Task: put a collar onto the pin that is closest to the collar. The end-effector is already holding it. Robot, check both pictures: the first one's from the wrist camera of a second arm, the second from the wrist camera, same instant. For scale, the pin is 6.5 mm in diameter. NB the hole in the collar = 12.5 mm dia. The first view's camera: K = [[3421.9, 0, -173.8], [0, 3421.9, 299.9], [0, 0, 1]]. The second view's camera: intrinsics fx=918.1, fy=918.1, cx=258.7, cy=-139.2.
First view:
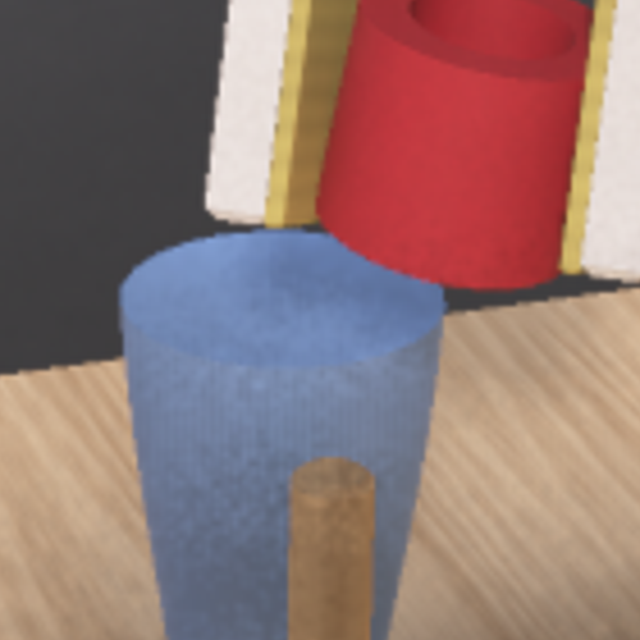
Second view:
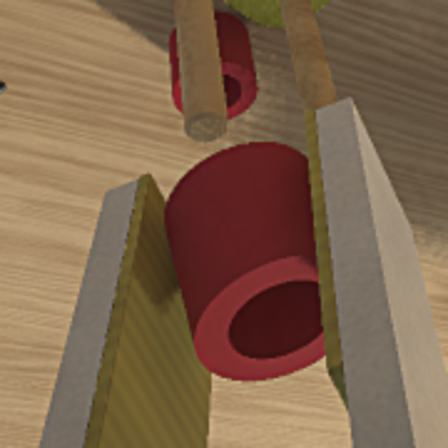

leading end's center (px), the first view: (442, 228)
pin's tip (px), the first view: (333, 473)
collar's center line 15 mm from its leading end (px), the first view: (486, 49)
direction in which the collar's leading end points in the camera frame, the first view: [-0.13, 0.88, 0.47]
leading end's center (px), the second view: (241, 200)
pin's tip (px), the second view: (207, 130)
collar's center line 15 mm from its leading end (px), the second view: (277, 303)
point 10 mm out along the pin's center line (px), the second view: (213, 187)
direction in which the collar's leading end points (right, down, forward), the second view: [-0.28, -0.45, 0.85]
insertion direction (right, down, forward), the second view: [-0.13, -0.55, 0.83]
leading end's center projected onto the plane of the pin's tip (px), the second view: (226, 87)
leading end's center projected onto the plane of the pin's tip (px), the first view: (434, 448)
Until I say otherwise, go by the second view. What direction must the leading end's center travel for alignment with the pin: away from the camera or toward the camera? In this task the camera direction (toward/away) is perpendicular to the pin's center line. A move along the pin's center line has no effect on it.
away
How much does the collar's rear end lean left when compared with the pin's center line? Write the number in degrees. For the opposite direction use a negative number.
-9.0
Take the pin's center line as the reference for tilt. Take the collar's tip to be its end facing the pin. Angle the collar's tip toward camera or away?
toward
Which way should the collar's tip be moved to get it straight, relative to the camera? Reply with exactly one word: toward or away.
toward
